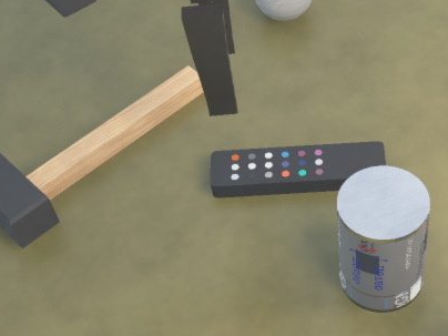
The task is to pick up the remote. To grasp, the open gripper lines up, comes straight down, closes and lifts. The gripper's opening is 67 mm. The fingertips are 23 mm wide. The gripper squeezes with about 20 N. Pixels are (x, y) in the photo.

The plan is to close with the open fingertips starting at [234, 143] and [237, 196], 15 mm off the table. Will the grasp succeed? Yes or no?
Yes
